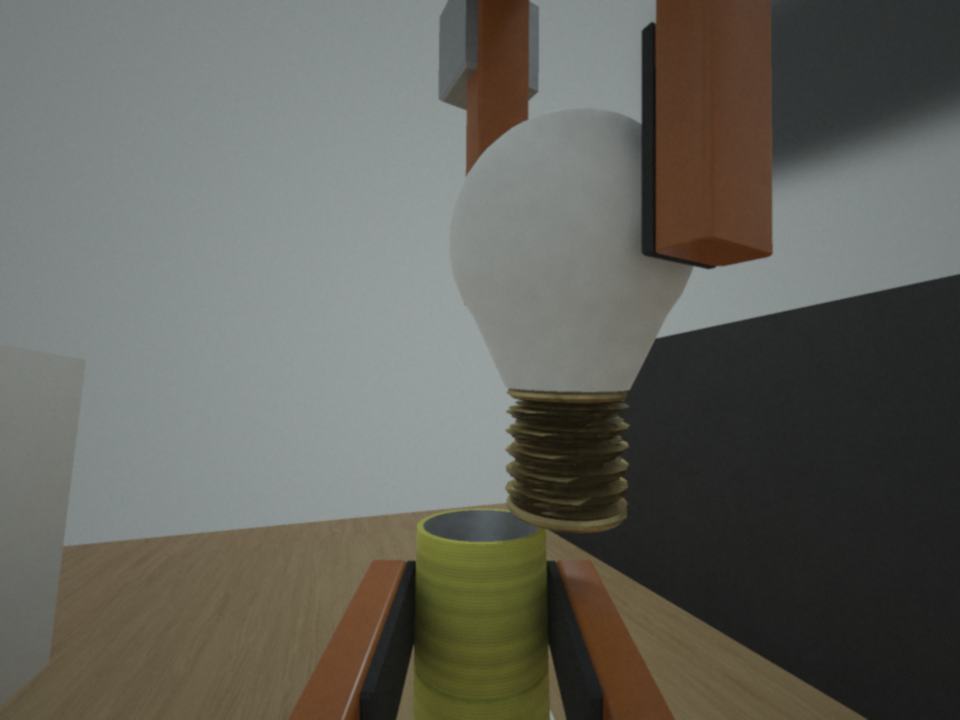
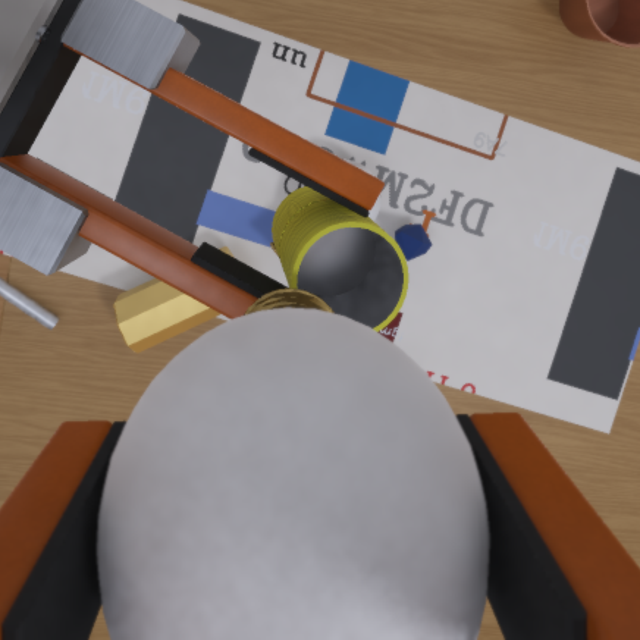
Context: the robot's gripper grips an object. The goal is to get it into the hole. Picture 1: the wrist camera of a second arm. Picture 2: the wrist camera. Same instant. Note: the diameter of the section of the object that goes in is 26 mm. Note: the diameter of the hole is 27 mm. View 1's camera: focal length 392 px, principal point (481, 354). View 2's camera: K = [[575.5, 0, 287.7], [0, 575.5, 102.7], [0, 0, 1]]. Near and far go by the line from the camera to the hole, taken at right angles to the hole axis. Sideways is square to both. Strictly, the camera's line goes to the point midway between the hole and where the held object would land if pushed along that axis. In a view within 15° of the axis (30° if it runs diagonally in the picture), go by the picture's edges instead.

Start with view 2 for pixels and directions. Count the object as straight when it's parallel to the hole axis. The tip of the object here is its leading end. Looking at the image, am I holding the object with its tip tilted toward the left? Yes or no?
No

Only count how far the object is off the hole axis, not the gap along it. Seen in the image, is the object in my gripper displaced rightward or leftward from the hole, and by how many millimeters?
Leftward, 19 mm

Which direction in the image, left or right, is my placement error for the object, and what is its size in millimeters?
Left, 19 mm

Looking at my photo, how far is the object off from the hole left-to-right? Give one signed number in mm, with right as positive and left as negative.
-19 mm

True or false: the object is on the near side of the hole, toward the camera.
False

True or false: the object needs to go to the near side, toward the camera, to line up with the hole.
True

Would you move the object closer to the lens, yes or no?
Yes

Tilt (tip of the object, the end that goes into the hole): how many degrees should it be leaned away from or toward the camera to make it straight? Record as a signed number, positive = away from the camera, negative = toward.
-6°

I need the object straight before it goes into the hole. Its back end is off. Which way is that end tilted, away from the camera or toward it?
Toward the camera.
